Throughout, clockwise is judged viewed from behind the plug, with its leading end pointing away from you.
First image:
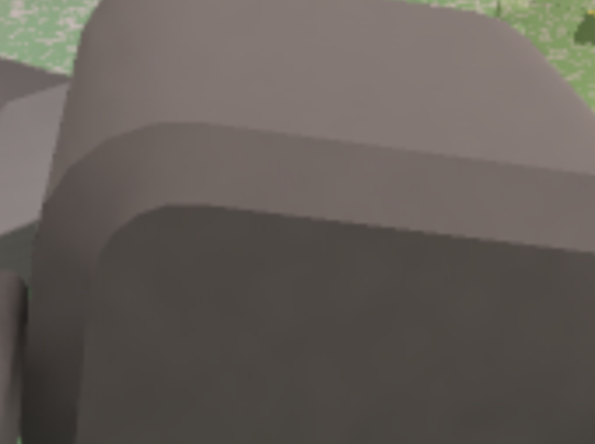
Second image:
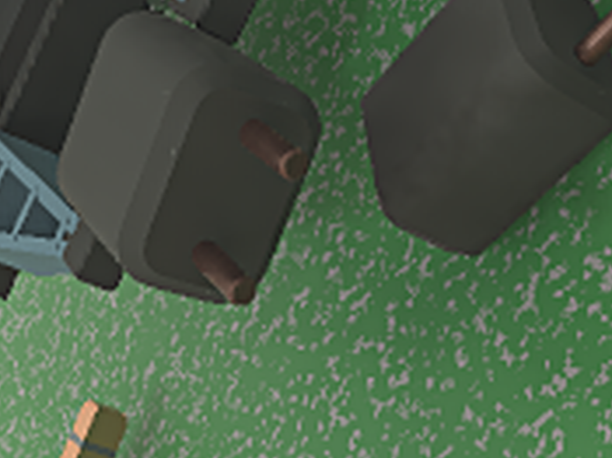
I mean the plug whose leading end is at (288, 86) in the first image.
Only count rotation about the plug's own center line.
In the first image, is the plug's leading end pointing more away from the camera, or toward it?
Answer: away

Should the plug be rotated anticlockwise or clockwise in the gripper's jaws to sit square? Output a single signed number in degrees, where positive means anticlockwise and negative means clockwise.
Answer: 5
